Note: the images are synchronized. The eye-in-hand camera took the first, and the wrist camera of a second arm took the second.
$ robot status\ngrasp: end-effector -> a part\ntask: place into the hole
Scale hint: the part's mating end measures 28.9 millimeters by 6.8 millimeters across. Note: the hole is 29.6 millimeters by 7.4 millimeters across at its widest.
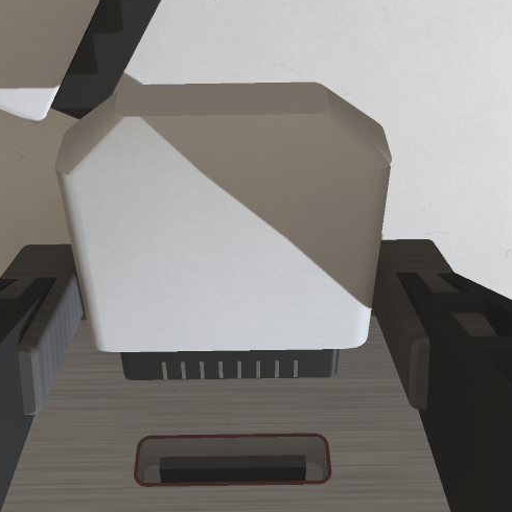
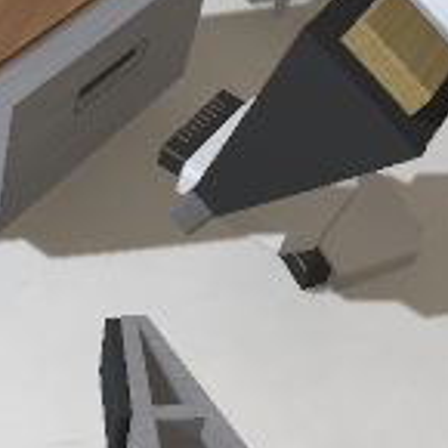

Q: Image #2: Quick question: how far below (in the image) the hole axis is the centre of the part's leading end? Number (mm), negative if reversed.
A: 0

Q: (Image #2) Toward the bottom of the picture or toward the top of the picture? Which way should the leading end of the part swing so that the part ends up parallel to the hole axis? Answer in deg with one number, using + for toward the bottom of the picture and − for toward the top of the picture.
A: 0

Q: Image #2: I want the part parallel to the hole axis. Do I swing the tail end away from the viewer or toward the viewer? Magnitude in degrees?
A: 0 degrees

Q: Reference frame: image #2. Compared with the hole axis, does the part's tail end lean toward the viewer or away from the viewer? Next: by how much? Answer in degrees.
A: 0 degrees

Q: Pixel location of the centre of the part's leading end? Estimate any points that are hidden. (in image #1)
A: (230, 359)

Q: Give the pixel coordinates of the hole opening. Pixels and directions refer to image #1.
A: (232, 459)

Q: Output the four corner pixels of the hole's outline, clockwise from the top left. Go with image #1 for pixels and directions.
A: (141, 438), (324, 436), (328, 480), (136, 483)

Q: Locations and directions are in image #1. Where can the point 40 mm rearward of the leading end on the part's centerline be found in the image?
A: (222, 120)

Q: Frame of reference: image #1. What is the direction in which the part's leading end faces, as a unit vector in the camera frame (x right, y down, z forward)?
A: [0.01, 0.81, 0.59]

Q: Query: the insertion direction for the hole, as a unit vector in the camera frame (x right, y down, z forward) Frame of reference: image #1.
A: [0.01, 0.81, 0.59]

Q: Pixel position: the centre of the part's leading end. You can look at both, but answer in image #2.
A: (191, 125)

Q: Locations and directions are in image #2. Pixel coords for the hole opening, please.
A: (111, 75)

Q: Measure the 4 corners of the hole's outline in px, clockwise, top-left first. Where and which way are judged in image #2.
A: (78, 92), (146, 38), (141, 59), (74, 114)

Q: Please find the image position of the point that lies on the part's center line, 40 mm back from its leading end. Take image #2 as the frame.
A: (328, 210)

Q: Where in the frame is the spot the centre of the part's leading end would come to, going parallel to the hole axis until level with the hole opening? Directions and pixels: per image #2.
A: (111, 75)

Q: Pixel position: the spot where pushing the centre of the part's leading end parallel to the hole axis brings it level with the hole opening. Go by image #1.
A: (233, 458)
